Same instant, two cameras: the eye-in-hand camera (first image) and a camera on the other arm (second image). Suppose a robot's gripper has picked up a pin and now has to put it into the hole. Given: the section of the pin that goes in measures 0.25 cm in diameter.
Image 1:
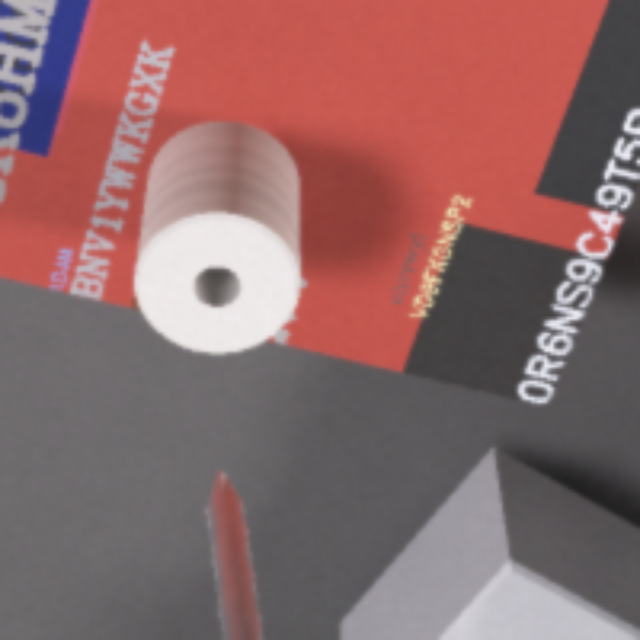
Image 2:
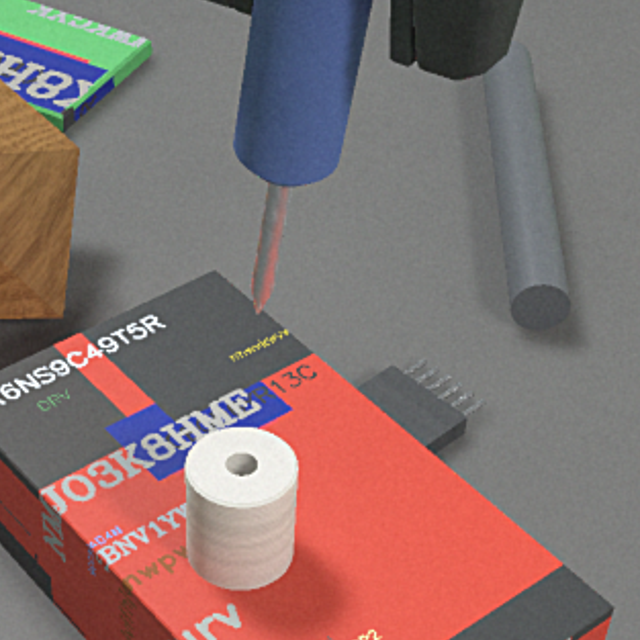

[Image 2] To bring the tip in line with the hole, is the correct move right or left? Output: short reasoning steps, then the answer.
Tip at (257, 312), hole at (241, 464)
Gap along the axis ≈ 23.9 mm
Pushed straight in, it lands at (253, 464)
Its miss has a component of 11.6 px right
Scale that way ≈ 8.3 px/mm
Offset = 11.6 / 8.3 = 1.4 mm
=> left
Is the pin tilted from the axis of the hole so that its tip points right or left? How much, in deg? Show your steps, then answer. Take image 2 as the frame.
Tip at (257, 312)
30 mm back along its center line: (297, 89)
If it were straight, that would be at (264, 73)
The difference has a component of 32.9 px right
At about 10.41 px/mm, that's 32.9 / 10.41 = 3.2 mm
Its tail end leans asin(3.2 / 30) = 6° that way, so its tip points left
=> left, 6°
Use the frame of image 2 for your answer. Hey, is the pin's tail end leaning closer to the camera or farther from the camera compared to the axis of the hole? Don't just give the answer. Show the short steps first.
If it were straight, the pin would be seen about 50° from end-on
It's seen about 46° from end-on
Its tail end leans 50 - 46 = 4° closer to the camera, so its tip points farther from the camera
=> closer
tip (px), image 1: (220, 472)
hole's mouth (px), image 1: (217, 286)
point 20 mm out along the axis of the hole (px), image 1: (206, 445)
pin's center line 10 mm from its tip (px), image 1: (233, 572)
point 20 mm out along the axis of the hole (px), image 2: (244, 339)
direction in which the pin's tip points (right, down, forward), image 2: [-0.14, 0.63, 0.76]
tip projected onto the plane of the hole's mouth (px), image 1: (230, 278)
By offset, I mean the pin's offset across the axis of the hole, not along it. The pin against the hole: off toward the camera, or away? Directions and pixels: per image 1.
toward the camera
